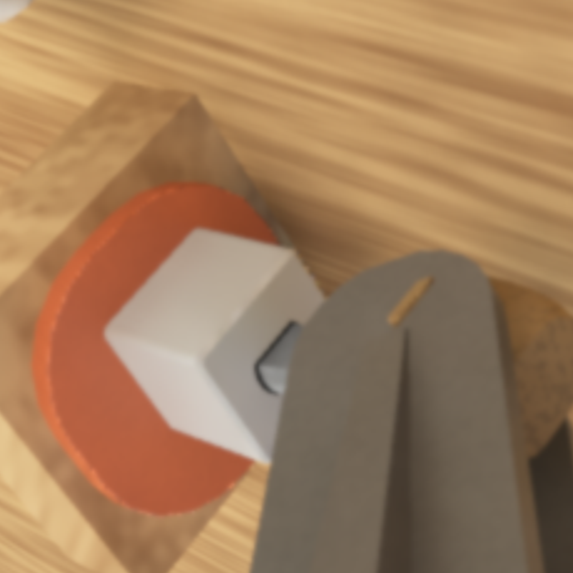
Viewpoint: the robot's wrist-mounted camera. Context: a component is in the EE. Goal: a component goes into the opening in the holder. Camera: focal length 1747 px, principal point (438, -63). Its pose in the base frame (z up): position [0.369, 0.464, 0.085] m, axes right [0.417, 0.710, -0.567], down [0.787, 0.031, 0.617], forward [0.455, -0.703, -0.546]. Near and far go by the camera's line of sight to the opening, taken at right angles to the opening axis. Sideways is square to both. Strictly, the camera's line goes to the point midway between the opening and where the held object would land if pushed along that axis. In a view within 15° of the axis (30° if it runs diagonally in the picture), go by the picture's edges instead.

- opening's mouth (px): (282, 357)
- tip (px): (286, 358)
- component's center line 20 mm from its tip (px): (430, 374)
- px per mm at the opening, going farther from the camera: 9.0
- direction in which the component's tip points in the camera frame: [-0.59, 0.13, 0.80]

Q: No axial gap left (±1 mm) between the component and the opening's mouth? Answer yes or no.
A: yes
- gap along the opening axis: 0.5 mm
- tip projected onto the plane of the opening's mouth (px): (282, 357)

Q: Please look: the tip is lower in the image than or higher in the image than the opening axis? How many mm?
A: 0.0 mm

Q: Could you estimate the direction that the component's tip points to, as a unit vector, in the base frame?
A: [0.22, -0.98, -0.02]

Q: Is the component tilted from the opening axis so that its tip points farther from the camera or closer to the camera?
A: farther

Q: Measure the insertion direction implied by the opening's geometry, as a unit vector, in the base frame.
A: [0.00, -1.00, 0.00]

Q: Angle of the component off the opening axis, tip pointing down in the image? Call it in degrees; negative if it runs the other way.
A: 5

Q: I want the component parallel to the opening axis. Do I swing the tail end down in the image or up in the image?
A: down
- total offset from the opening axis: 0.0 mm
